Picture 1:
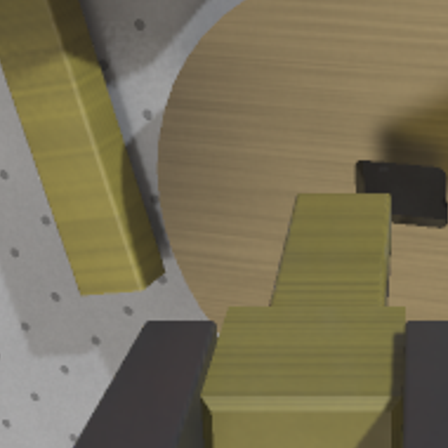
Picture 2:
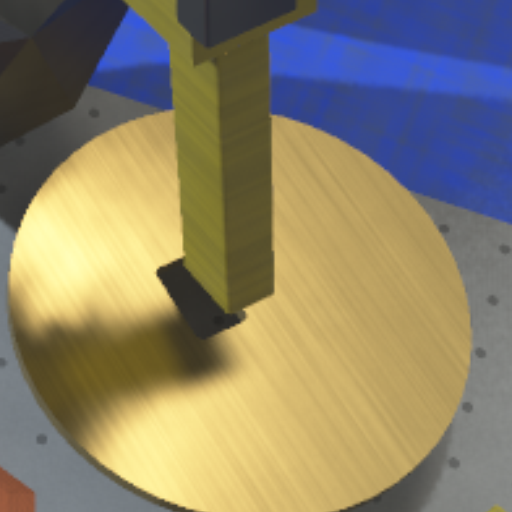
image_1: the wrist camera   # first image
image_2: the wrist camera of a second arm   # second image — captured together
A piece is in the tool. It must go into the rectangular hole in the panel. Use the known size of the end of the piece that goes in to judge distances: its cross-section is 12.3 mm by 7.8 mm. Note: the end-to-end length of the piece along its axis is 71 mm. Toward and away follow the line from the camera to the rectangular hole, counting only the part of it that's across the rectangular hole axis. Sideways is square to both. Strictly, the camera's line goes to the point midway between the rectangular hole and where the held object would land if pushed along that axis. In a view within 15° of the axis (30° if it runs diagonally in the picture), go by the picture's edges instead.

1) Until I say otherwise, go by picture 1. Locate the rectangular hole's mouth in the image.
(401, 194)
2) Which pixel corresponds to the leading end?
(343, 221)
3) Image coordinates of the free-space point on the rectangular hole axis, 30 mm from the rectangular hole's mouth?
(308, 285)
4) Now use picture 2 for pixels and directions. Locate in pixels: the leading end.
(228, 278)
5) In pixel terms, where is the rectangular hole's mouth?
(201, 294)
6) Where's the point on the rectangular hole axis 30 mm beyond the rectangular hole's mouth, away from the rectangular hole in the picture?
(249, 196)
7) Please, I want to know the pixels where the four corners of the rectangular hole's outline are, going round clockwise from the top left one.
(152, 270), (202, 247), (250, 318), (199, 342)
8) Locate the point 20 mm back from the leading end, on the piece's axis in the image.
(224, 177)
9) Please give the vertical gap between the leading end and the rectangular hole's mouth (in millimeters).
11.7
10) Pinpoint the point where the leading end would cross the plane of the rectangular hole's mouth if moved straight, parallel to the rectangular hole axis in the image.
(210, 313)
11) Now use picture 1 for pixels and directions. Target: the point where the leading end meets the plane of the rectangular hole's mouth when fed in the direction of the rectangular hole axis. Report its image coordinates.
(378, 188)
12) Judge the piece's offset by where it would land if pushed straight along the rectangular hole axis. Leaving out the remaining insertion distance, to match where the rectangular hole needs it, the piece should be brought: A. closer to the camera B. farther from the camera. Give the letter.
A
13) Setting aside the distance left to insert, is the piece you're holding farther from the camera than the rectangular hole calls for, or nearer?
Farther
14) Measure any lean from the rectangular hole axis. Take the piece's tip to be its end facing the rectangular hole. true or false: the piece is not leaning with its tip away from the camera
false
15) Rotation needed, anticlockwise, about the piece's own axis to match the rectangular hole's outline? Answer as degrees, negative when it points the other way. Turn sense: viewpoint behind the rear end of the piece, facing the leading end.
2
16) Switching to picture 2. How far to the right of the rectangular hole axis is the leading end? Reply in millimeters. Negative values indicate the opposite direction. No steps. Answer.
2.5
